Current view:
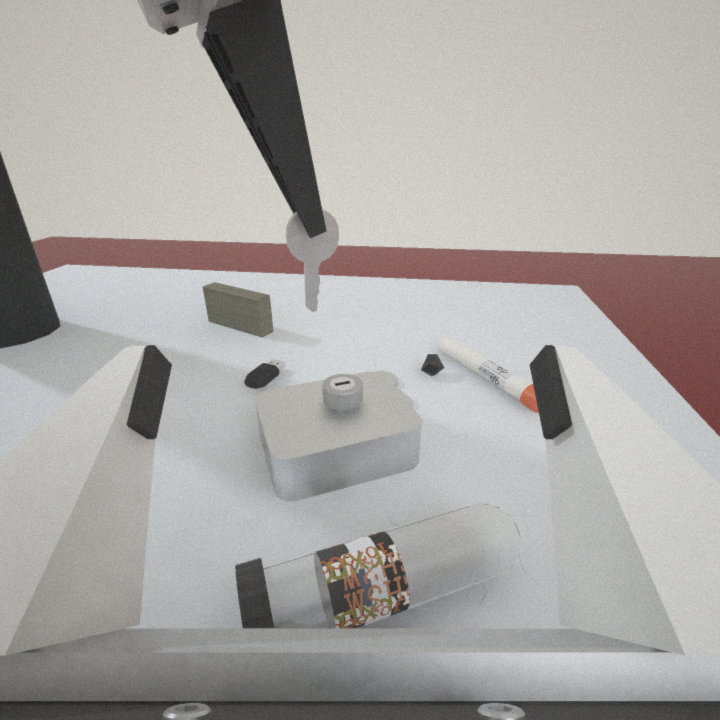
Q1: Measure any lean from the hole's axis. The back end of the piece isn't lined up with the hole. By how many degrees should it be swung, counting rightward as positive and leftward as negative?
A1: -2.2°

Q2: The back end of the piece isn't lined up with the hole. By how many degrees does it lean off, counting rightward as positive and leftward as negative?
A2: +2.2°

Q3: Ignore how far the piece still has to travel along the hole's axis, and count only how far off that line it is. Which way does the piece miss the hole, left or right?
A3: left

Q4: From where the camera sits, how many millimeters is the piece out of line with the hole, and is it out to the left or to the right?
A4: 13.8 mm, to the left

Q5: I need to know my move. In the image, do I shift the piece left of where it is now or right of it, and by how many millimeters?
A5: Right of it, 13.8 mm

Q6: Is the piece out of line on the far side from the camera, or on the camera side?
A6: On the camera side, 4.1 mm.

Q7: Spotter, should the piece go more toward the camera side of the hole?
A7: No

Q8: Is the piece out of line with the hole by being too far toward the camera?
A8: Yes
